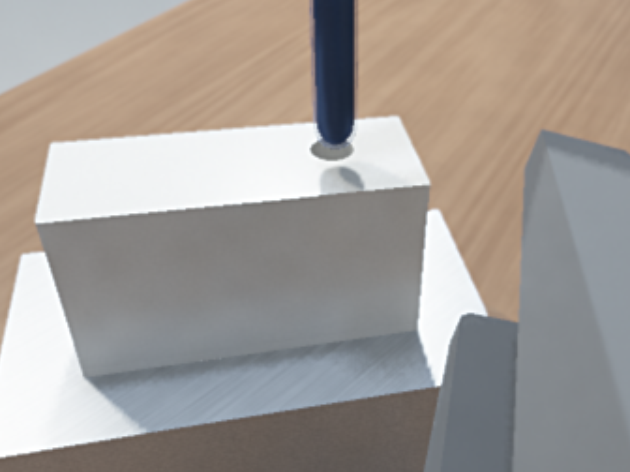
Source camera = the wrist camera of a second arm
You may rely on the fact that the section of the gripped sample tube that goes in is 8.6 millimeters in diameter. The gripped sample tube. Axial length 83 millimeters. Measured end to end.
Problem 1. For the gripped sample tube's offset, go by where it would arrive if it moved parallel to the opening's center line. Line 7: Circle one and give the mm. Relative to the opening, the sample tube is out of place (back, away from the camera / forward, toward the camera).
Forward, toward the camera, 4.3 mm
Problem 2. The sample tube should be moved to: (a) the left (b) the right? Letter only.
a
